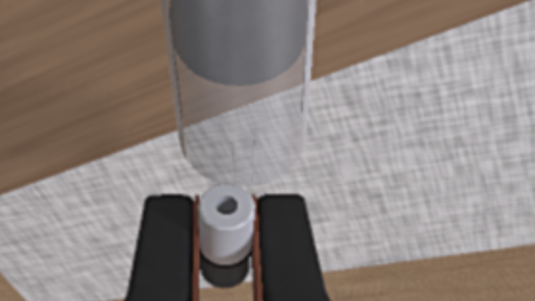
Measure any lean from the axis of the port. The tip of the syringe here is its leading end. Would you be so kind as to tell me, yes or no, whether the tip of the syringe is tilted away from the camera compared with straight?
Yes
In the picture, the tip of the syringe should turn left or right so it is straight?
left
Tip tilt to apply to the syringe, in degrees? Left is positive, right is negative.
+3°
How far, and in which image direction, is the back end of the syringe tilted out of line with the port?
3° to the left
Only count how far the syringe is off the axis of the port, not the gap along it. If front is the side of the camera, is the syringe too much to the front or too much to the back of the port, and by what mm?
Too much to the back, 1.0 mm.
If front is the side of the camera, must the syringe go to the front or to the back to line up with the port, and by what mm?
To the front, 1.0 mm.
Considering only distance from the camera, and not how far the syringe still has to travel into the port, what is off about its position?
It is too far from the camera
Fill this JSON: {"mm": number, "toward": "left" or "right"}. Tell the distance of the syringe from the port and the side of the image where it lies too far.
{"mm": 2.9, "toward": "right"}
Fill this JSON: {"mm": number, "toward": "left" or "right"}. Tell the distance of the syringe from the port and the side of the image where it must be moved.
{"mm": 2.9, "toward": "left"}
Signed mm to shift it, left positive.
2.9 mm
